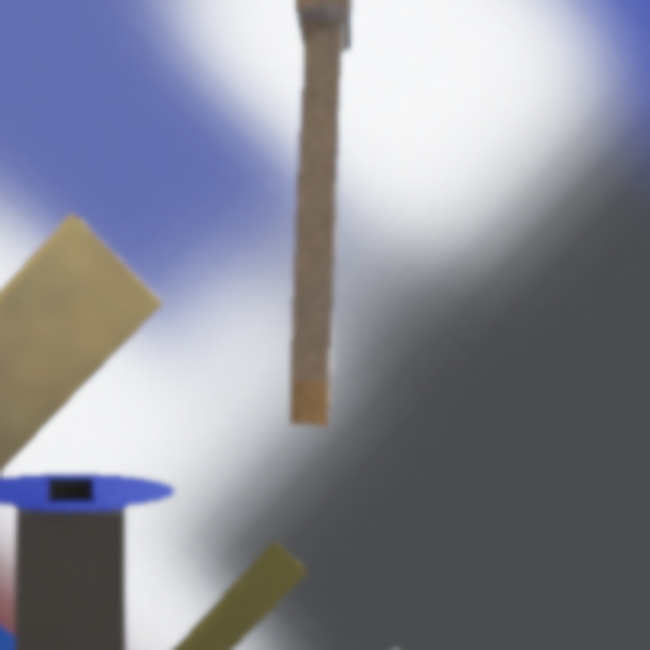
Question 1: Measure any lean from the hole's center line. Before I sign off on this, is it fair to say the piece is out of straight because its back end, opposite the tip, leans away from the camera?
Yes
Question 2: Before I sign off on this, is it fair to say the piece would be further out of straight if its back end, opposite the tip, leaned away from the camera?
Yes
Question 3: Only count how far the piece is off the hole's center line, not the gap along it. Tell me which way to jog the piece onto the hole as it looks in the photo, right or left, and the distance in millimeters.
Left, 16 millimeters
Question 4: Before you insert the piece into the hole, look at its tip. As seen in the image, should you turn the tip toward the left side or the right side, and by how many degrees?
The right side, 2 degrees
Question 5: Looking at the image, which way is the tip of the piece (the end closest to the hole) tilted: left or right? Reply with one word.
left
